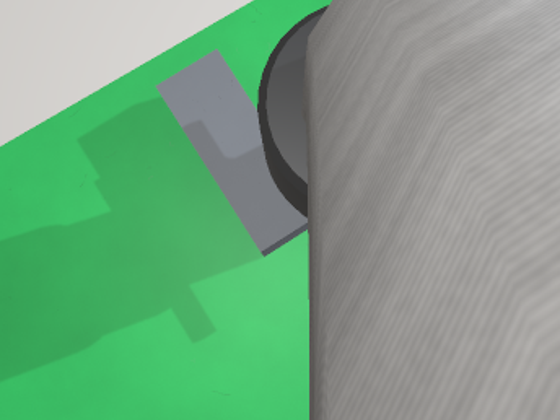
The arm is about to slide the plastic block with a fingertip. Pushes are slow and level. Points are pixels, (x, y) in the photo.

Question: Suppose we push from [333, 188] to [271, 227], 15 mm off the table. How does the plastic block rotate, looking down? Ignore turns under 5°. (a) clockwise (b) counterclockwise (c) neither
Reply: a
